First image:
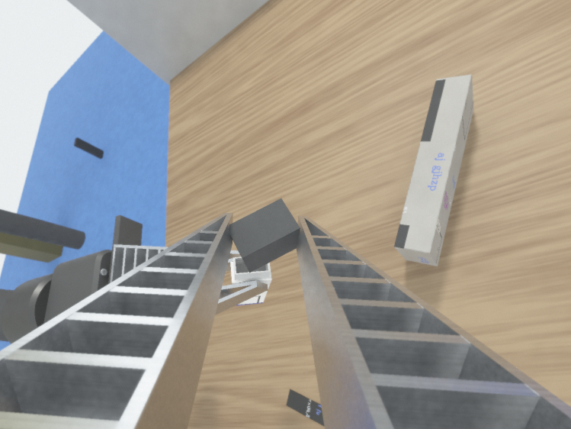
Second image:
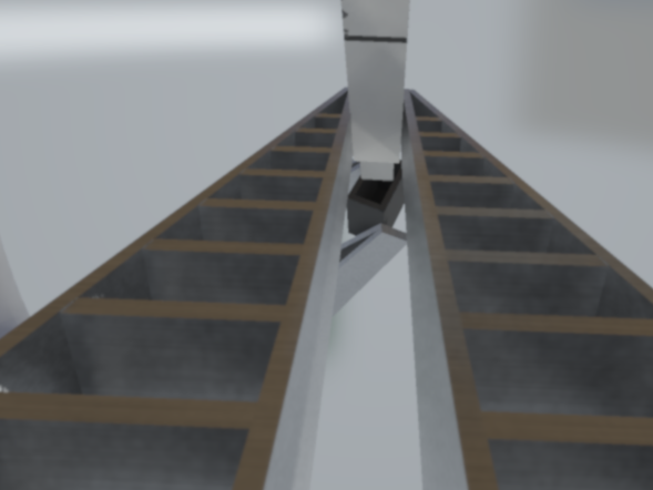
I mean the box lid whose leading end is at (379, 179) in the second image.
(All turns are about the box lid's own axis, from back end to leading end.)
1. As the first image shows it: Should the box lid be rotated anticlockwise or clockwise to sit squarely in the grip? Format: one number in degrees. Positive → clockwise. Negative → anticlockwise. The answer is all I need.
30
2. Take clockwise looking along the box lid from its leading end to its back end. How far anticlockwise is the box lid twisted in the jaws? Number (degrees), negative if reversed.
-30
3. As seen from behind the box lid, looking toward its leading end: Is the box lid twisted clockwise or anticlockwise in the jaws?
anticlockwise
